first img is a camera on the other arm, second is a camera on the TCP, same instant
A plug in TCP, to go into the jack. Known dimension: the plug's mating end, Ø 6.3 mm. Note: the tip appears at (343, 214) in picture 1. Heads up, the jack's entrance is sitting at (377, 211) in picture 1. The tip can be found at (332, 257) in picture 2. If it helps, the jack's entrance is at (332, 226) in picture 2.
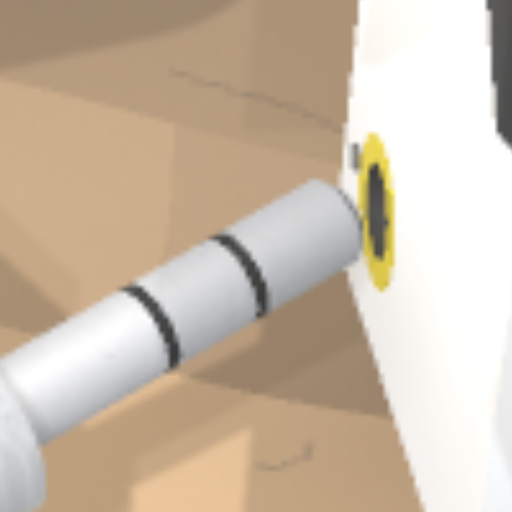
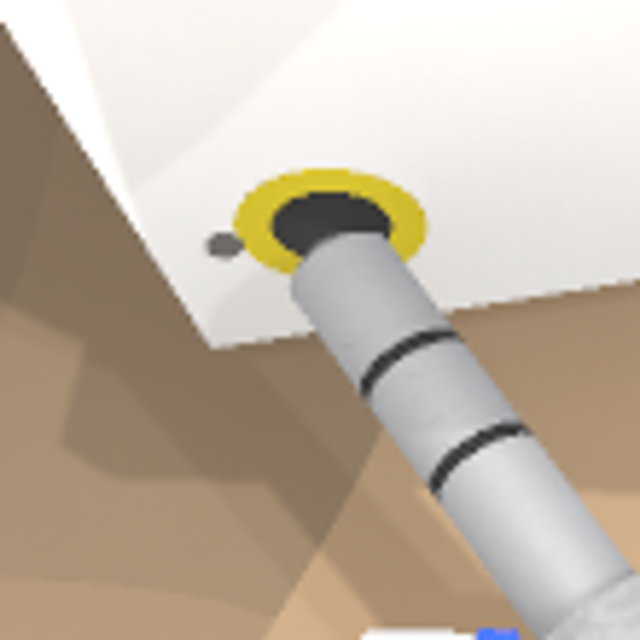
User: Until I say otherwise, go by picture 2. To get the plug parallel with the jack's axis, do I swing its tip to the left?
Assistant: no
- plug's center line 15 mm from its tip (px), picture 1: (169, 316)
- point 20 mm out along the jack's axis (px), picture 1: (88, 227)
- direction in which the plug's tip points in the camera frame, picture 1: [0.80, -0.44, 0.41]
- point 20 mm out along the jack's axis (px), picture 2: (327, 507)
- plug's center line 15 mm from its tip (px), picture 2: (465, 440)
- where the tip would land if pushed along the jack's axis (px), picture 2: (332, 227)
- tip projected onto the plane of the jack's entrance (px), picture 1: (377, 213)
